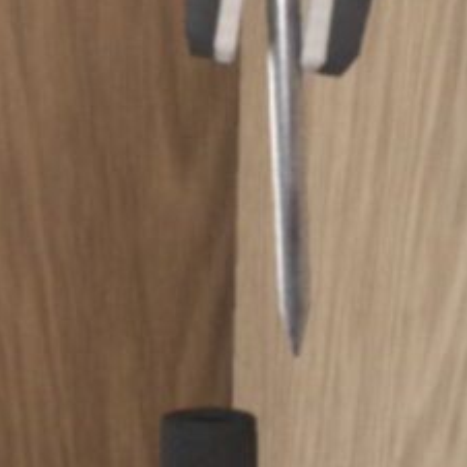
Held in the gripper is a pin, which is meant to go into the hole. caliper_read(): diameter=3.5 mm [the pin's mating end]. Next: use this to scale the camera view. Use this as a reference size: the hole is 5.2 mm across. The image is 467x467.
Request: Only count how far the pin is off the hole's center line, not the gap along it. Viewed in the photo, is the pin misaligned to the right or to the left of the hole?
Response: Right
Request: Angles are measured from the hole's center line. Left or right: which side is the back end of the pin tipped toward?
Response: Left
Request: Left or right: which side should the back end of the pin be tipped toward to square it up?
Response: Right
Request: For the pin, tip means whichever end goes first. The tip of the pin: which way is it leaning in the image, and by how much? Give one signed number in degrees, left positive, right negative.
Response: -2°
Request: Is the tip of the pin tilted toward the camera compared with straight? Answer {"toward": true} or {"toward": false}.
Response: {"toward": false}
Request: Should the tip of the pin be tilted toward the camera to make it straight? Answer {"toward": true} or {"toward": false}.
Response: {"toward": true}
